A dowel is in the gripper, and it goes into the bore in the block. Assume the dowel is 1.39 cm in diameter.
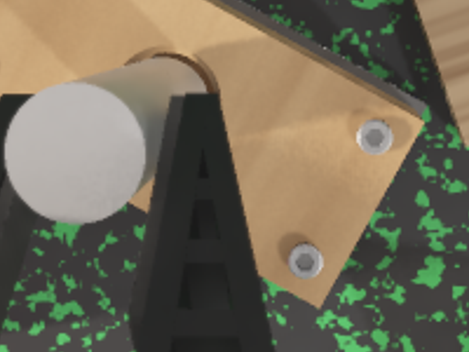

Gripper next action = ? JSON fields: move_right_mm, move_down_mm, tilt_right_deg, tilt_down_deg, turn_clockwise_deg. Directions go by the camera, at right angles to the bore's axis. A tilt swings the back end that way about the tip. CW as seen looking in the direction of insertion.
{"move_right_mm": -0.1, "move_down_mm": -0.2, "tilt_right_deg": 0, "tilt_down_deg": 0, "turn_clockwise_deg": 0}

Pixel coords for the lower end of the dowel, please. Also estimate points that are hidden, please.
(161, 104)

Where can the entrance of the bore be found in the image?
(165, 100)

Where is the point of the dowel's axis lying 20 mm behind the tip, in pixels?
(134, 120)

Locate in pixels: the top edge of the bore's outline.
(165, 52)

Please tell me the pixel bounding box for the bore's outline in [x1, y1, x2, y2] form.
[118, 52, 213, 148]

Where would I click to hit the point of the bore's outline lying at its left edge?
(117, 100)

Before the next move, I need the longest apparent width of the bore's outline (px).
97

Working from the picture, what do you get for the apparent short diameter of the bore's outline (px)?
95

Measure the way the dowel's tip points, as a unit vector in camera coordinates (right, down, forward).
[0.04, -0.05, 1.00]

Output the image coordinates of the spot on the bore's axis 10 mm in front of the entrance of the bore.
(153, 107)

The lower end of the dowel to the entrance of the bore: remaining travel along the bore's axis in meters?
Can't tell exactly when looking along the axis: probably 0.000 to 0.014 m. A look from the side would help.

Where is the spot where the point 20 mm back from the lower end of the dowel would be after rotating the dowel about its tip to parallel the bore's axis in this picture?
(134, 120)

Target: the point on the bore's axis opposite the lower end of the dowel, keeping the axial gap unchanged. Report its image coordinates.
(161, 103)

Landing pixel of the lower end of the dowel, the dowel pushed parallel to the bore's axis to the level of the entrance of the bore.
(166, 102)
